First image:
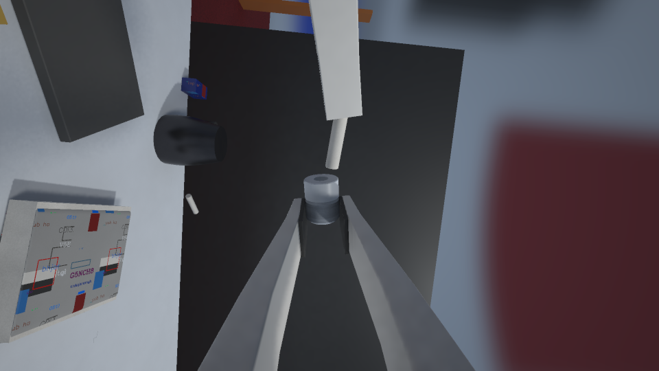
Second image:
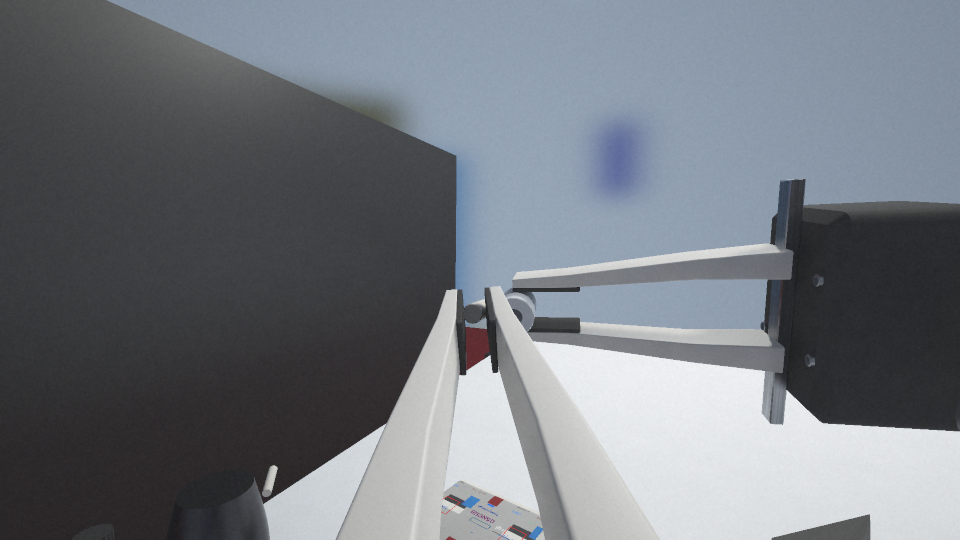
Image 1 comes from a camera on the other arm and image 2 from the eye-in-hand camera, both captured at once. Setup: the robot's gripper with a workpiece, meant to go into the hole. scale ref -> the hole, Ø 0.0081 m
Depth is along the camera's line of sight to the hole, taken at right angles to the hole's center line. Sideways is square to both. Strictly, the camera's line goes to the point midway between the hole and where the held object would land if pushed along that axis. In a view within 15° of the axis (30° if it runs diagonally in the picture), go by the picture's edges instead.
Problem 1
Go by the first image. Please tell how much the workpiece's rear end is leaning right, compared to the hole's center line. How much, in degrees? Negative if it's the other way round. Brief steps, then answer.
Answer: Tip at [331, 167]
20 mm back along its center line: [337, 133]
If it were straight, that would be at [330, 132]
The difference has a component of 7.6 px right
At about 1.79 px/mm, that's 7.6 / 1.79 = 4.2 mm
Its rear end leans asin(4.2 / 20) = 12° that way, so its tip points left
So: 12
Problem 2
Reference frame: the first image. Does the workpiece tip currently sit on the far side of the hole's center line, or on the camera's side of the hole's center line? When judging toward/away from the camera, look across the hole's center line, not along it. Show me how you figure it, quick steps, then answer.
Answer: The first image: tip at [331, 167], hole at [321, 178]
The second image: tip at [489, 305], hole at [514, 317]
Let g be the gap along the axis, d the offset away from the first image's camera, and s the offset to the right in the first image
s ≈ 6.3 mm
In the first image it looks 6.1 mm out along the axis: 0.96 g + 0.29 d - 0.01 s = 6.1
In the second image it looks -12.6 mm across the axis (right is positive): -0.95 d - 0.33 s = -12.6
Solving: g = 3.1 mm, d = 11.1 mm
So: far side
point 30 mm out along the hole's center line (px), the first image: [317, 122]
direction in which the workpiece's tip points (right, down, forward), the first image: [-0.17, 0.93, 0.32]
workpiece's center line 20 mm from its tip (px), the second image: [481, 309]
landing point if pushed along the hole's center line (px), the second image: [490, 304]
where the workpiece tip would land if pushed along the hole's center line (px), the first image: [331, 172]
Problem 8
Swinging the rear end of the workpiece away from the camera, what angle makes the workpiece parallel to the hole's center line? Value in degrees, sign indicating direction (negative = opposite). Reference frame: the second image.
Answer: 11
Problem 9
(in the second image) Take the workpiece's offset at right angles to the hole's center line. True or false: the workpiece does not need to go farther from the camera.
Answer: False
